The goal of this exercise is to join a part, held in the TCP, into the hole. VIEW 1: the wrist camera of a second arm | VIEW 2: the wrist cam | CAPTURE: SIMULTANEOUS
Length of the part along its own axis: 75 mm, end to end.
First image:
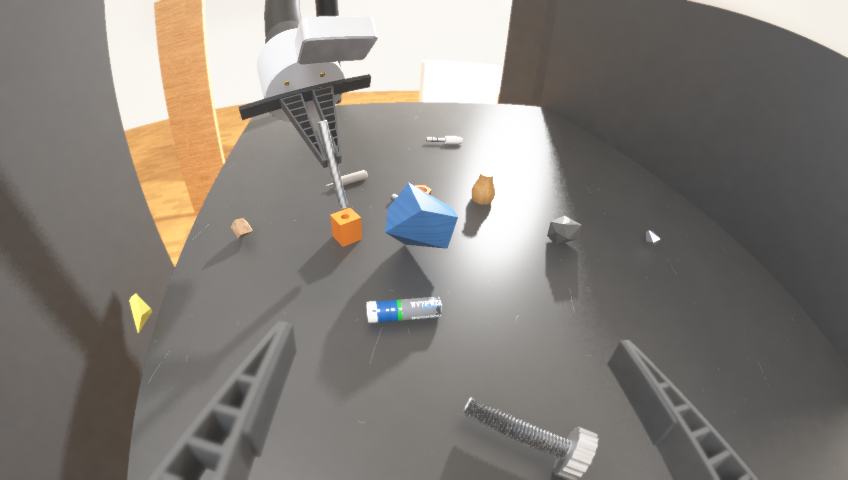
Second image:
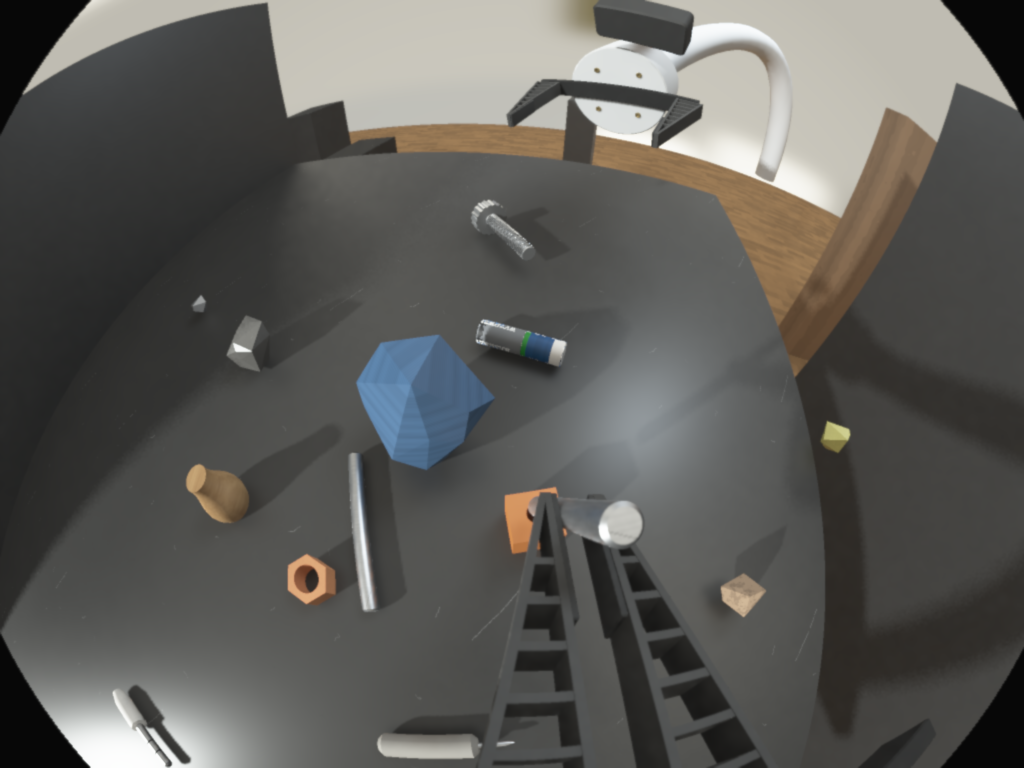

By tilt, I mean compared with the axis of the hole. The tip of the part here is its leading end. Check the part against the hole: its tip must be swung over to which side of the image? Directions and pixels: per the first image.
Left

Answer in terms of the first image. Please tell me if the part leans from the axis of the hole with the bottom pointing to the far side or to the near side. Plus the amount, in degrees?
near side, 17°

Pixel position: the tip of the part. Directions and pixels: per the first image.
(344, 207)

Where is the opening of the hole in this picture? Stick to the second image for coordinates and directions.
(536, 513)

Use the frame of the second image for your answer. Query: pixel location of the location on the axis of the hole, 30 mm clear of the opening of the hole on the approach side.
(544, 486)

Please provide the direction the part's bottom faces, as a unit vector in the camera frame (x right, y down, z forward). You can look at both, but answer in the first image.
[0.18, 0.90, 0.39]

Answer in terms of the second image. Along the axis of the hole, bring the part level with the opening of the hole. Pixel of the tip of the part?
(536, 513)

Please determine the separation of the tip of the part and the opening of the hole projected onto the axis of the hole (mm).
8.9 mm

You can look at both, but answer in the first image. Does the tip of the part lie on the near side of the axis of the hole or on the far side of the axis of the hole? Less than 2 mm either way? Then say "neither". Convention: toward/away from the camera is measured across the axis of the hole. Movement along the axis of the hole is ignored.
neither

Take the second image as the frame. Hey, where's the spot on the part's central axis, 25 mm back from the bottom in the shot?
(553, 510)

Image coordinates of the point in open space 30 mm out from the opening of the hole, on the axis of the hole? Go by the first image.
(342, 185)

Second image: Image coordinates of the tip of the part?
(538, 506)

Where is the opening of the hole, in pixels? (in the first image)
(345, 216)

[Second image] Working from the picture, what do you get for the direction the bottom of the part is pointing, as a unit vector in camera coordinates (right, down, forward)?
[-0.11, 0.29, 0.95]

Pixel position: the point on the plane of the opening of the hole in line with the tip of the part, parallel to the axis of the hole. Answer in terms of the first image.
(345, 216)
